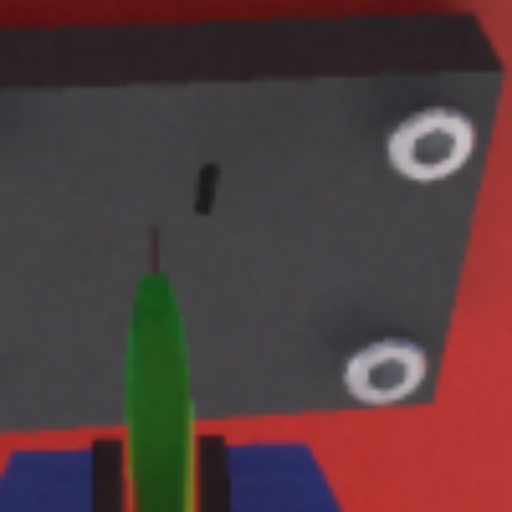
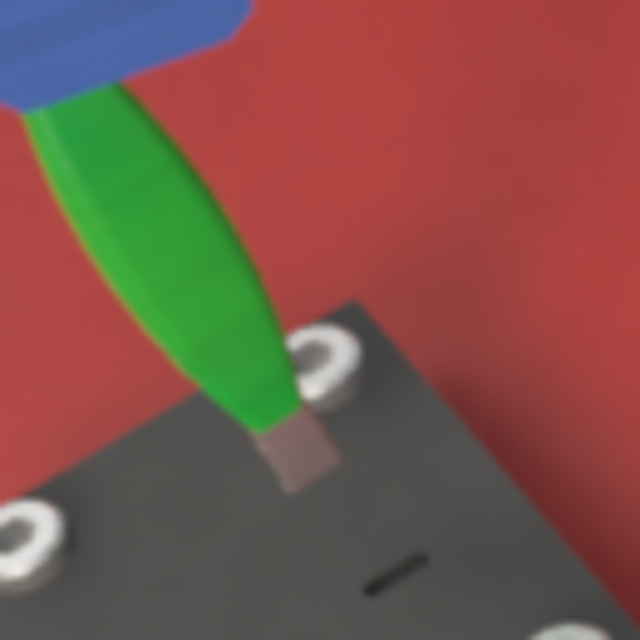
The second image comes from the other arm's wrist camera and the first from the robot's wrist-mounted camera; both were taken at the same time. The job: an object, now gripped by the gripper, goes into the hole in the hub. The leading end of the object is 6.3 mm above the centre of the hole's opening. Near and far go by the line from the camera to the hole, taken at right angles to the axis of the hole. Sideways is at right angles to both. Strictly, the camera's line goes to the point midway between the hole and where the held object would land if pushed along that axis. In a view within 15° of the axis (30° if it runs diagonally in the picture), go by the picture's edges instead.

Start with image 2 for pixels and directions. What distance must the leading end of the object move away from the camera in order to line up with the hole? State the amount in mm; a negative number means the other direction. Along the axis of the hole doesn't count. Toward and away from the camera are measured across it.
-5.5

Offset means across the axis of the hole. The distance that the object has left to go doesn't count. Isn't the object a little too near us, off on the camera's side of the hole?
No

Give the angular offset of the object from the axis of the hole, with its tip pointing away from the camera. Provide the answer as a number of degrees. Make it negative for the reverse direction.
-11

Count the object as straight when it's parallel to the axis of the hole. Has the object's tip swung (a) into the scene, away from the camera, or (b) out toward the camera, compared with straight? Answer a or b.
b

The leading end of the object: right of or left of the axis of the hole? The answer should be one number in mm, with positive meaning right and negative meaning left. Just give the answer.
-0.7
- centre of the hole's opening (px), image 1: (206, 189)
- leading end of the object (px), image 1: (153, 247)
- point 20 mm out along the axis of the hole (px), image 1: (270, 358)
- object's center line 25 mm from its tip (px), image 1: (160, 469)
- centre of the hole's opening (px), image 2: (395, 573)
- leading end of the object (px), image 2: (315, 474)
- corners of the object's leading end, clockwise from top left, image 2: (285, 489), (339, 454), (345, 458), (291, 494)
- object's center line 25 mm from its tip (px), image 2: (123, 178)
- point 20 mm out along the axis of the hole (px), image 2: (267, 384)
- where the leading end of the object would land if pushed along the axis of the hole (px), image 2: (354, 531)
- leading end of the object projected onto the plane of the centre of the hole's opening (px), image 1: (136, 196)
